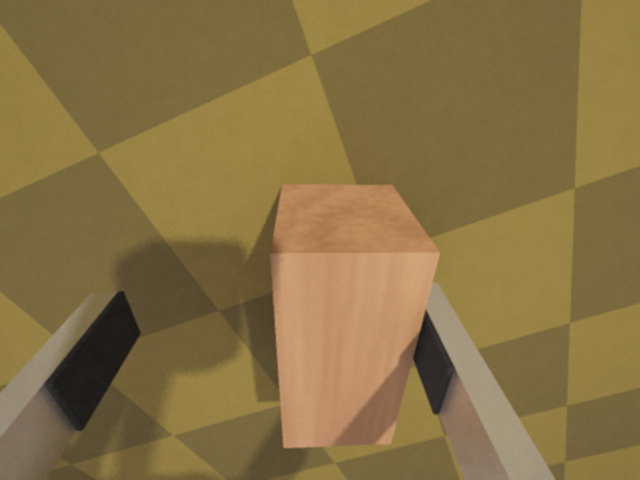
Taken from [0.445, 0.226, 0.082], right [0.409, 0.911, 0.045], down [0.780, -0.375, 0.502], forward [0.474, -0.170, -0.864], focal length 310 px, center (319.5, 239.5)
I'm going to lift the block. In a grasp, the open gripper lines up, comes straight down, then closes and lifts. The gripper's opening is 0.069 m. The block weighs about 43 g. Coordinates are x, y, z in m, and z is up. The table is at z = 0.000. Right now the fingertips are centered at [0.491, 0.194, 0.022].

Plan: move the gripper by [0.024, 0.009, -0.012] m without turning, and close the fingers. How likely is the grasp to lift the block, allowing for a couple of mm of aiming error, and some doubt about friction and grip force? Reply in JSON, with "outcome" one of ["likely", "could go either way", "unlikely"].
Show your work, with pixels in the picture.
Open fingertips: [227, 328] and [441, 321]
Their height above the table: 0.010 m
Way in: clear.
The fingers overlap it by 0.025 m from their tips.
Width at the pads: 0.030 m
Once gripped, the pads press on it head-on.
Weight: about 43 g
Center of mass: [337, 317], 0.010 m horizontally from the middle of where it's gripped
The pads can hold that.
Answer: {"outcome": "likely"}
